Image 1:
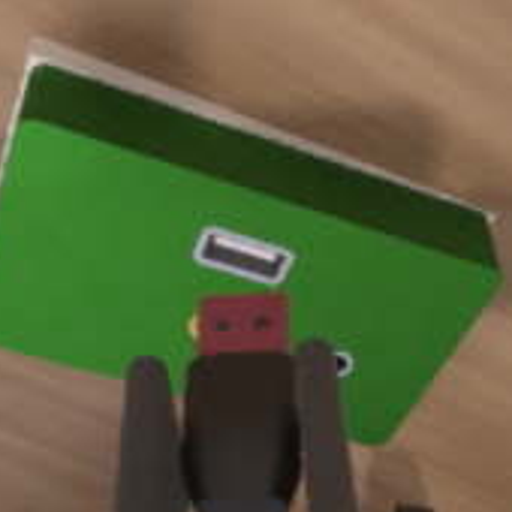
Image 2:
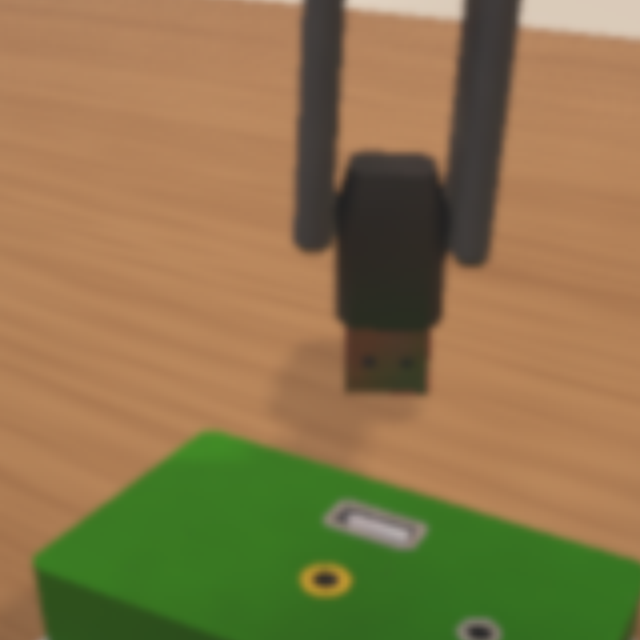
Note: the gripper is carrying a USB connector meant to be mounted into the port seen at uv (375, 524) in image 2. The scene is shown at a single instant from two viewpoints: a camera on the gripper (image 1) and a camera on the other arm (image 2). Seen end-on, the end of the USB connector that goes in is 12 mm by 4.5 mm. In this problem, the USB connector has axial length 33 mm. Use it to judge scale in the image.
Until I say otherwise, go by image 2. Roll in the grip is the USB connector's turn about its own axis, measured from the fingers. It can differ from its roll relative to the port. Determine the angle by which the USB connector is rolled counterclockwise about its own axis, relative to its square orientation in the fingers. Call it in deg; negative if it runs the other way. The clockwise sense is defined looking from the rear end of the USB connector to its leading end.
0
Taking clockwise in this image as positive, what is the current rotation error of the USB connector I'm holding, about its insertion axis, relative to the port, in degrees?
-27°
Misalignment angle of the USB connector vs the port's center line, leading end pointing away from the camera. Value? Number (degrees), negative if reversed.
+8
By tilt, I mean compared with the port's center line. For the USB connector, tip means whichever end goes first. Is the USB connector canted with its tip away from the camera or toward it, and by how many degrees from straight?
Tip away from the camera, 8°
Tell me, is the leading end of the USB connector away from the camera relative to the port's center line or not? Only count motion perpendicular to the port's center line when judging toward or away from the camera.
yes
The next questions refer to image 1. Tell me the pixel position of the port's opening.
(243, 256)
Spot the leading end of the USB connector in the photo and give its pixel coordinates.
(244, 303)
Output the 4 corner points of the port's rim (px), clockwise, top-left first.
(210, 232), (286, 256), (274, 279), (200, 256)
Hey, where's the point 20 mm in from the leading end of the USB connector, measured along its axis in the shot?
(242, 423)
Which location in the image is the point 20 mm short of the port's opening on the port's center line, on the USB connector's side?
(244, 345)
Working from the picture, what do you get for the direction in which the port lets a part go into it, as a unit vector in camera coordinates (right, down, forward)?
[0.00, -0.74, 0.67]
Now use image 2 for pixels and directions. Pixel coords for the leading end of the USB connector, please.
(386, 386)
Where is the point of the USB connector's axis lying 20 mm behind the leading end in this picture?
(390, 260)
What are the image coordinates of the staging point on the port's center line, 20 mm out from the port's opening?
(382, 406)
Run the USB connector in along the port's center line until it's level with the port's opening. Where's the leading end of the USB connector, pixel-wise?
(379, 498)
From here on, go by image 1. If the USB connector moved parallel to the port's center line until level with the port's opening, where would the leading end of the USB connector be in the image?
(243, 217)
